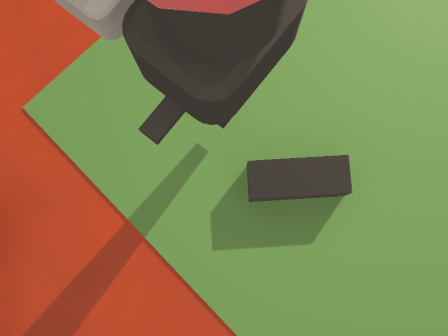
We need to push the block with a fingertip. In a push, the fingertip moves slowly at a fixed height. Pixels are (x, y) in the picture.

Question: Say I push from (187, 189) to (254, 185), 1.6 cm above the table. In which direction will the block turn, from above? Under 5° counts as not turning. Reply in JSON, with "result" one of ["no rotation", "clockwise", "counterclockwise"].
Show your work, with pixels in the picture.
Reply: In the picture, it goes mostly right.
The center of mass is at (297, 178).
The push's line passes through the center of mass.
Pushing right, through the center of mass, slides it with almost no turn.
Answer: {"result": "no rotation"}
